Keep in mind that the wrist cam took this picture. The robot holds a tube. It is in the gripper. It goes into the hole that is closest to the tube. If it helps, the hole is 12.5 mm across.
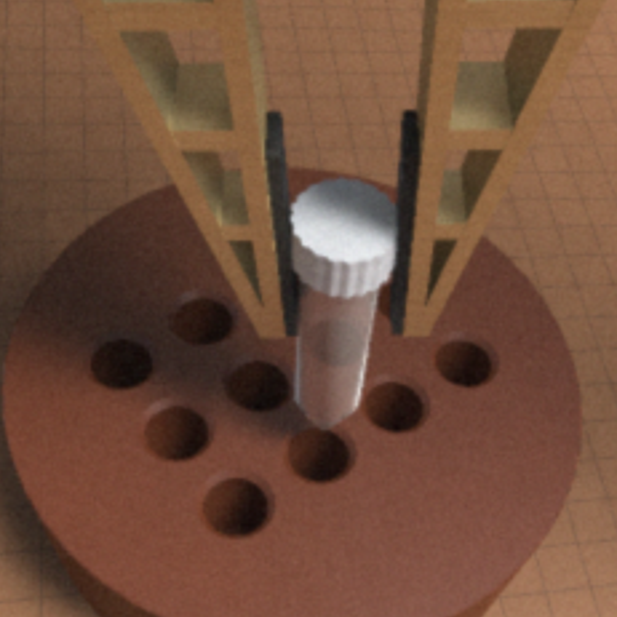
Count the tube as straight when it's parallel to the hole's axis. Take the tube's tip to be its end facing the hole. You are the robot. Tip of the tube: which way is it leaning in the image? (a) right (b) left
a
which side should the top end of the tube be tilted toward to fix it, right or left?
right
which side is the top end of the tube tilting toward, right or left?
left
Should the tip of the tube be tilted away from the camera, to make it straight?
No
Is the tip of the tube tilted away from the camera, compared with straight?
Yes
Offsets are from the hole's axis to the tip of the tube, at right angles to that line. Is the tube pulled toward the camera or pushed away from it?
pushed
